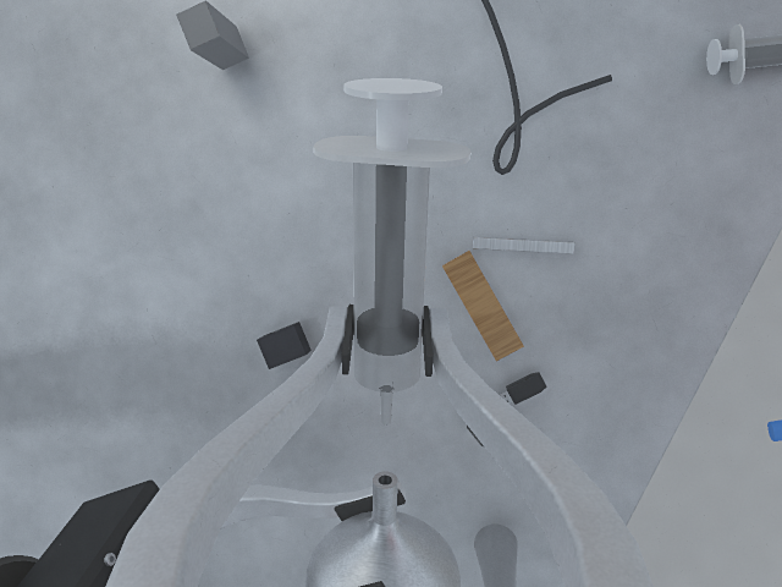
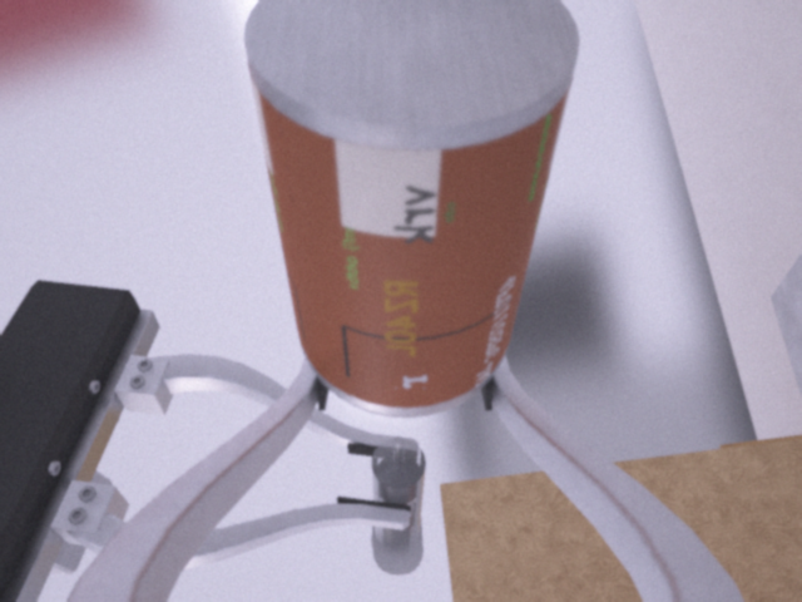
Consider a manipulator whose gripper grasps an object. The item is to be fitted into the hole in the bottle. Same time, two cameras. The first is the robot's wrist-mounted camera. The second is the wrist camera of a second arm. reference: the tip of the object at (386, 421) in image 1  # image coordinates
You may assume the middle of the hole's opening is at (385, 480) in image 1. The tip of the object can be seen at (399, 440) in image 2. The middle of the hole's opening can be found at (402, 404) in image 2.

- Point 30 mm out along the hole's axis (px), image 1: (387, 403)
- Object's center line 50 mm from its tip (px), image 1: (389, 272)
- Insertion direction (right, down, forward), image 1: [-0.02, 0.90, 0.43]
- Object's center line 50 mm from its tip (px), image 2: (397, 498)
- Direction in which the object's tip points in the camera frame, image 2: [0.02, -0.63, -0.77]
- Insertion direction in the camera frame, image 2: [0.02, -0.63, -0.77]
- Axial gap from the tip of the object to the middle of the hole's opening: 23.8 mm
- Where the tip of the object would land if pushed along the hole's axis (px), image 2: (399, 404)
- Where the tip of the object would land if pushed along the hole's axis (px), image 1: (384, 481)
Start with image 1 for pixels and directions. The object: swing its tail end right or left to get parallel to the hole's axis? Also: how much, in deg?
0.0°
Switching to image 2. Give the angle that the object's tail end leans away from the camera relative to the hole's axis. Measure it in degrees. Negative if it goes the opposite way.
0.0
